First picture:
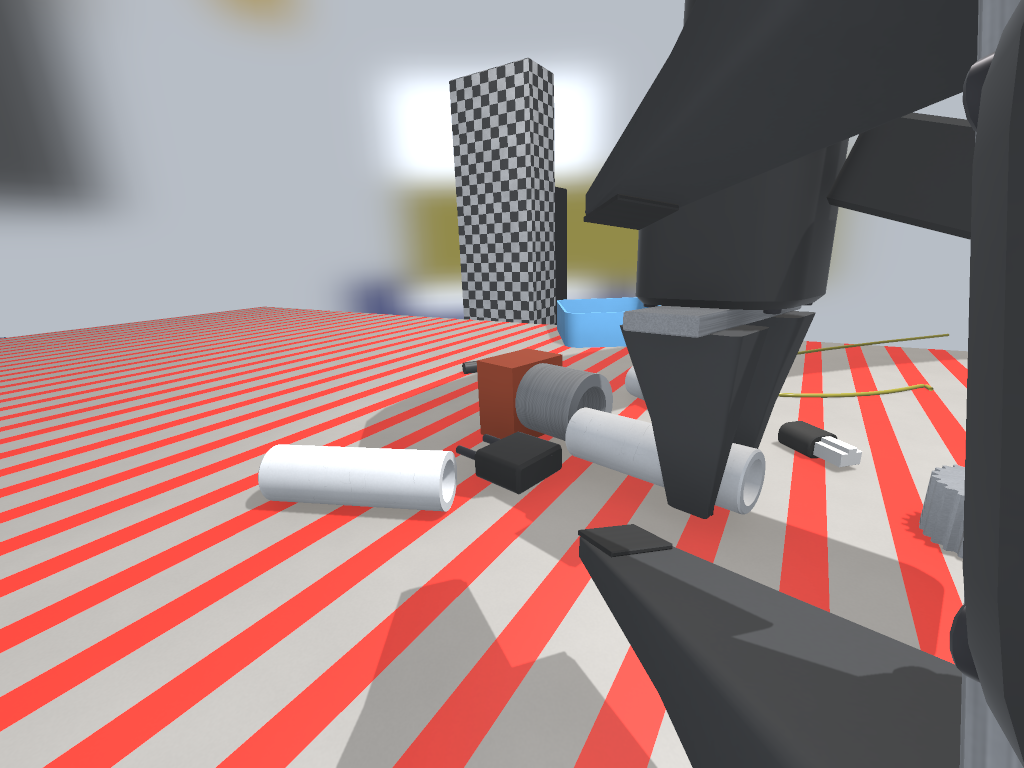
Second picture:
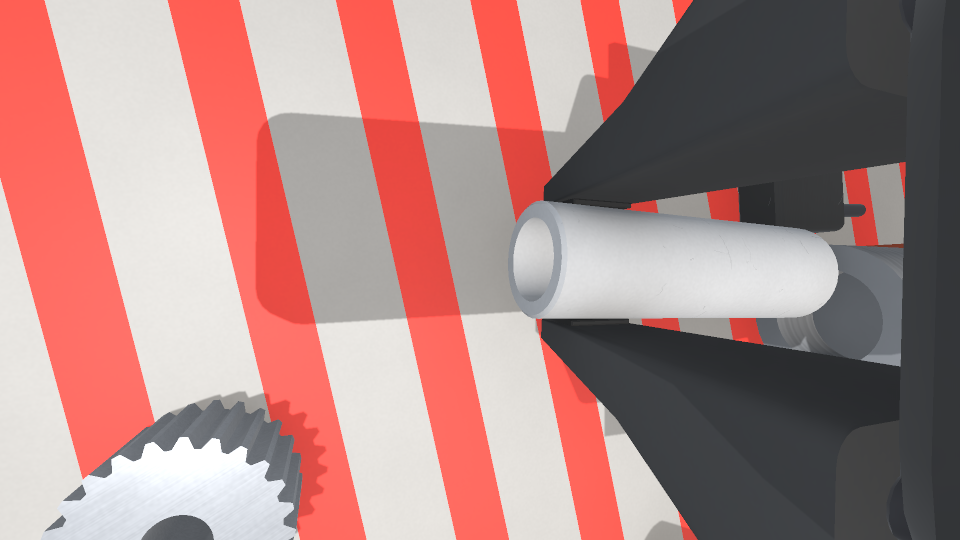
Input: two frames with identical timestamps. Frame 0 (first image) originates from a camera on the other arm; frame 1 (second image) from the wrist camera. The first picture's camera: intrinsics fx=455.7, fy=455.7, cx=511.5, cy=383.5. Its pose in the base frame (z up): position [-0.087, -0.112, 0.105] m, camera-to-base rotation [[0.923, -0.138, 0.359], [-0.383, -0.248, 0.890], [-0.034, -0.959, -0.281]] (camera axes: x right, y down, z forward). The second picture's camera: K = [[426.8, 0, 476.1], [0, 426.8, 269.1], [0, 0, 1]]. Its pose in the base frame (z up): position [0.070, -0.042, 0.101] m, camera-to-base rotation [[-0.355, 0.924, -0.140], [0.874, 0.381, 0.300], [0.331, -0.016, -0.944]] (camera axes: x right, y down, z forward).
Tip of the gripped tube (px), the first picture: (581, 432)
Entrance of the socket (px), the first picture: (591, 410)
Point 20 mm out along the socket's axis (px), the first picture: (625, 419)
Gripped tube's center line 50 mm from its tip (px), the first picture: (675, 459)
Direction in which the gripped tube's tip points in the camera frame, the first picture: [-0.68, -0.16, 0.72]
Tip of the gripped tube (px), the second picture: (787, 272)
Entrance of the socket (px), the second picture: (824, 317)
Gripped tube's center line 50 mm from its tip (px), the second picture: (646, 265)
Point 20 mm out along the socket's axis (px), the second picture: (769, 318)
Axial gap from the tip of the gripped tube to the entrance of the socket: 2.8 mm
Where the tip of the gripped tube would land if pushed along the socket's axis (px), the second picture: (794, 272)
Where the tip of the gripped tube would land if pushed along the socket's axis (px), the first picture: (577, 430)
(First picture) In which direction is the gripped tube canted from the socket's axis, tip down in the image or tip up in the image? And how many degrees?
Down, 1°
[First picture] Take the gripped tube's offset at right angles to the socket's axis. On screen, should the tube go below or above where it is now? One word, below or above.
above
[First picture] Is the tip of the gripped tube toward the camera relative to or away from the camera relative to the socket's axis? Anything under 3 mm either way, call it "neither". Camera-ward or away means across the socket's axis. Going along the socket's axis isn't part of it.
Toward
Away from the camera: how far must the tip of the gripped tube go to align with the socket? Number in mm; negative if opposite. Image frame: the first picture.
7.4
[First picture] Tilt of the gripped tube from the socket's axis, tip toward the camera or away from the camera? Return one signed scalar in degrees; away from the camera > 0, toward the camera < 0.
2
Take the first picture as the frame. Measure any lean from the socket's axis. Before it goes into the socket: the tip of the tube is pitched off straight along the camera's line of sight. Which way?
Away from the lens
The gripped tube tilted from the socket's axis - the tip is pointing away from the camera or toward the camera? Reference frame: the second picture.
Away
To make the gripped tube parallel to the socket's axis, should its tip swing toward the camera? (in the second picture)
Yes
